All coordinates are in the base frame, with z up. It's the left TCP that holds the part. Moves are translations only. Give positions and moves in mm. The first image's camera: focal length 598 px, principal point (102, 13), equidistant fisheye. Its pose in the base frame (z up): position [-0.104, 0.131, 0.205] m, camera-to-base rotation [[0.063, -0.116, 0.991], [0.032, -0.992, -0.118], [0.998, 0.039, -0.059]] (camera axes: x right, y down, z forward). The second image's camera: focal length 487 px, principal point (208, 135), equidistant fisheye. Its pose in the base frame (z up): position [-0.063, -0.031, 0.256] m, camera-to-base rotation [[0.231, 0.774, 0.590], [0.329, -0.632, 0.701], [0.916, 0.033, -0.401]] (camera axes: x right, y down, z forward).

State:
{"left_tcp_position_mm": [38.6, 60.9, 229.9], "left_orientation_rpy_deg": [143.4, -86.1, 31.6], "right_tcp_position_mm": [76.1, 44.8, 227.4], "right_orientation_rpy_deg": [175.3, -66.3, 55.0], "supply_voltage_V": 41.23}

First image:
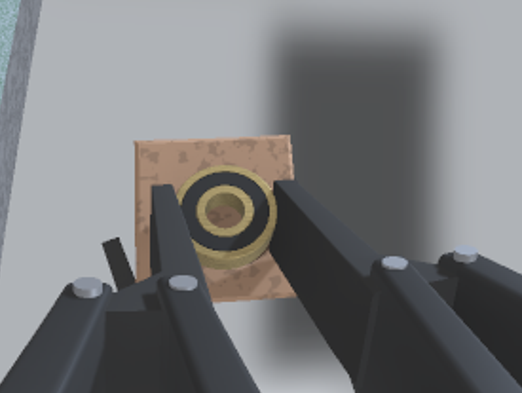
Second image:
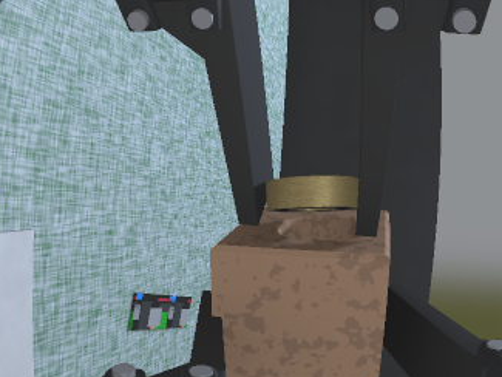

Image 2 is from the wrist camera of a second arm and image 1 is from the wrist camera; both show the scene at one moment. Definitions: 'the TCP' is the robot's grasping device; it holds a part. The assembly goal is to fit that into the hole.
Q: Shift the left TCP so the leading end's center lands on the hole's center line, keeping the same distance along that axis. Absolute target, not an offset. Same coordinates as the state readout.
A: [39.6, 62.5, 232.8]

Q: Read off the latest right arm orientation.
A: [175.3, -66.3, 55.0]

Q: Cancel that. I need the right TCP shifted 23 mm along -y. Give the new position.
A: [76.1, 21.8, 227.4]
